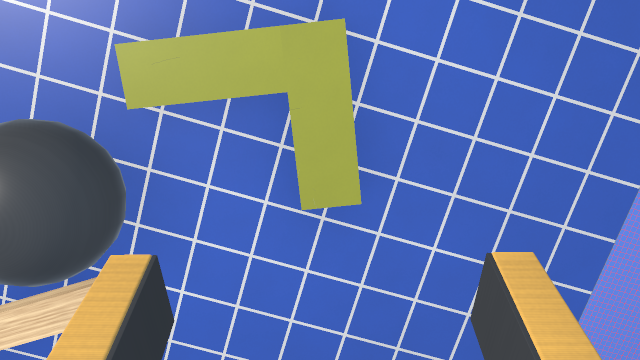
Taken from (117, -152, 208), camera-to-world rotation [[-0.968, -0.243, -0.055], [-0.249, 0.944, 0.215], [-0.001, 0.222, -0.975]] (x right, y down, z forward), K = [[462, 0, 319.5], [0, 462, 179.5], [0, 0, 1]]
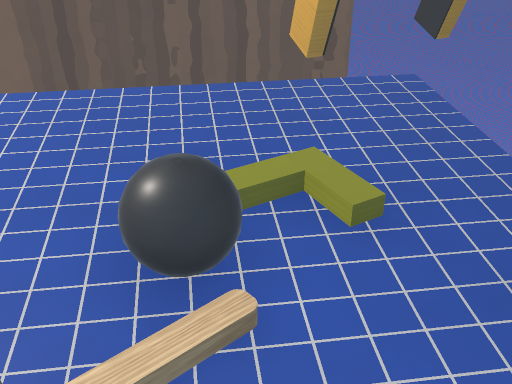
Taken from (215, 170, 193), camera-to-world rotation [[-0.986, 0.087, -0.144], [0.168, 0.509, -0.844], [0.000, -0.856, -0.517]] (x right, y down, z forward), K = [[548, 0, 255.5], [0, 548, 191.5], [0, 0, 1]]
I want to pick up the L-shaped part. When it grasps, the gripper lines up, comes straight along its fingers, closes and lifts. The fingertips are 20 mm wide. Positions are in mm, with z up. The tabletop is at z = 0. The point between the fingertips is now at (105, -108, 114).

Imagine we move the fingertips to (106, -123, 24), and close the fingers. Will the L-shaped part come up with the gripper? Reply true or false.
false

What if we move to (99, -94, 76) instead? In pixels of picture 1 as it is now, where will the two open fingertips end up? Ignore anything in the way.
(217, 278) and (440, 276)

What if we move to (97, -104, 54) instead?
(240, 228) and (437, 226)

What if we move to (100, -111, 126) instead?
(174, 309) and (528, 307)

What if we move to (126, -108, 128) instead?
(32, 296) and (395, 293)

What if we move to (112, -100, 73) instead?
(182, 246) and (404, 244)
